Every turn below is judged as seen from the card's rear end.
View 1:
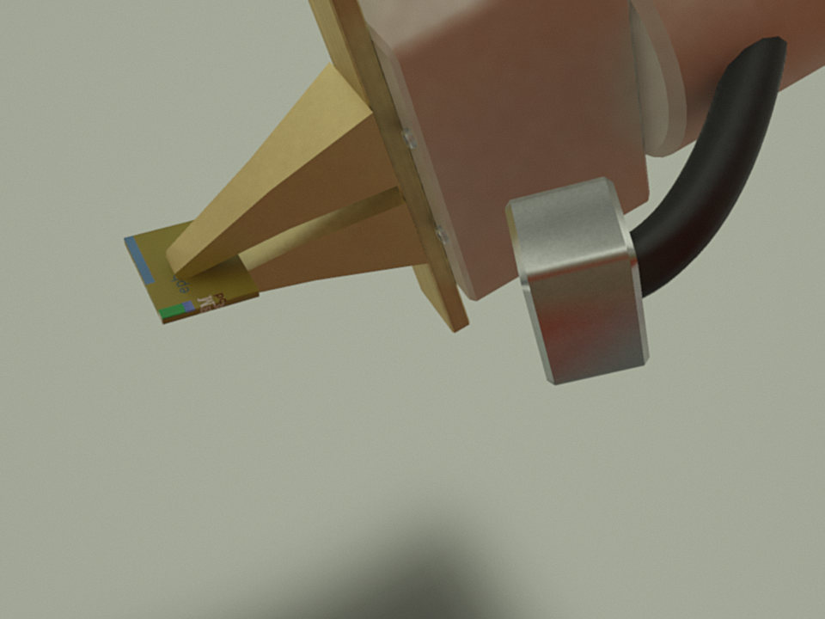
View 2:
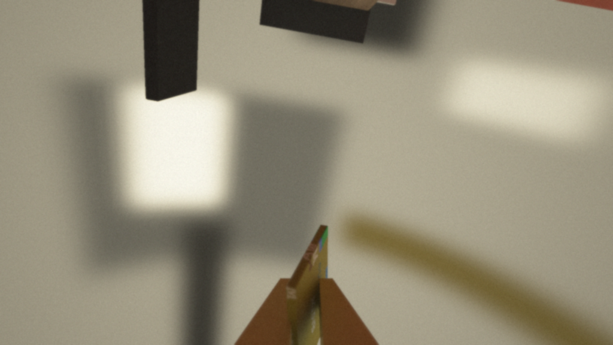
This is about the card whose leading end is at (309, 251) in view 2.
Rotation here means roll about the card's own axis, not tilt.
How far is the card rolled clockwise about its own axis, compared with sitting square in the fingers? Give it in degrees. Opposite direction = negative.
-19
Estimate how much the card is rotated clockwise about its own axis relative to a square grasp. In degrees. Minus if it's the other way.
-19
